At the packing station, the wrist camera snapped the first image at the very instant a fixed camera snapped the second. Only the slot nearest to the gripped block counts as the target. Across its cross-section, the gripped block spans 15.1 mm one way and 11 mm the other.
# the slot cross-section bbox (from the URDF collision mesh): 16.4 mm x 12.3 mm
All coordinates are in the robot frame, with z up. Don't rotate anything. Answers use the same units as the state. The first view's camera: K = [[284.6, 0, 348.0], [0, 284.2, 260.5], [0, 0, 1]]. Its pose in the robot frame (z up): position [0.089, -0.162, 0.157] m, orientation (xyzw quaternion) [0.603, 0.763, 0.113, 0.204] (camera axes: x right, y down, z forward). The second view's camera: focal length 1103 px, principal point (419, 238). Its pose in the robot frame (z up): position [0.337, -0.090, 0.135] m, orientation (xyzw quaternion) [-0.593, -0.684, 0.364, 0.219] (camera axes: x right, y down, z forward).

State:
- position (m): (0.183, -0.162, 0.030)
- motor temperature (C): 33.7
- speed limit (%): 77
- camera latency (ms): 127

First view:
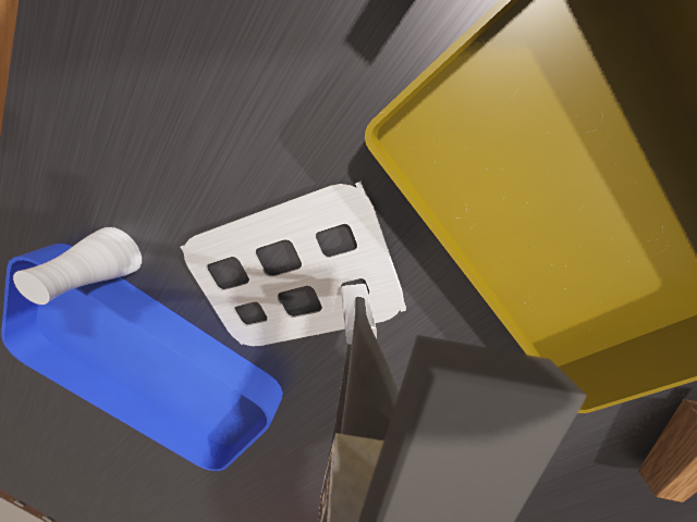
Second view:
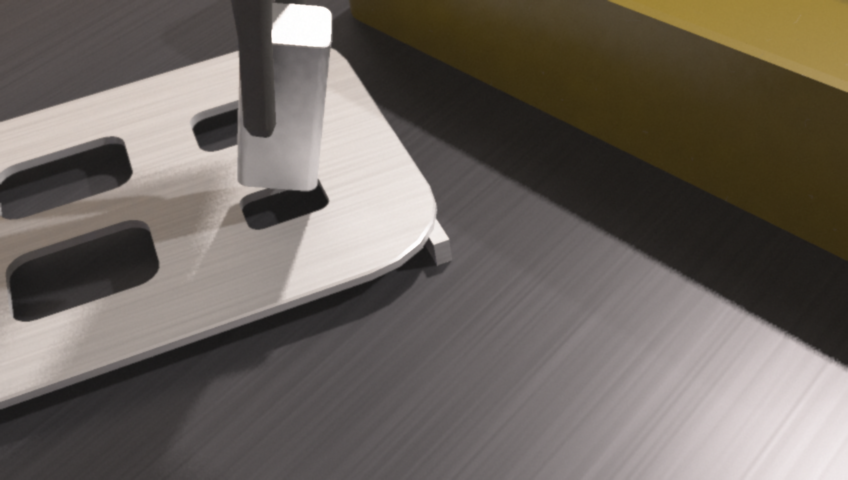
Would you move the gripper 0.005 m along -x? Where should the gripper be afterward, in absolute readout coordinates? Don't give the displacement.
(0.178, -0.162, 0.030)
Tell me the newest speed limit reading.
77%
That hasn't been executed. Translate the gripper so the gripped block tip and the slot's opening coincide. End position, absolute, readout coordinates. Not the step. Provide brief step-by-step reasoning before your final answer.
Now at (0.183, -0.162, 0.030)
Move by (0.002, 0.000, -0.007)
x: 0.183 + 0.002 = 0.185
y: -0.162 + 0.000 = -0.162
z: 0.030 - 0.007 = 0.023
=> (0.185, -0.162, 0.023)
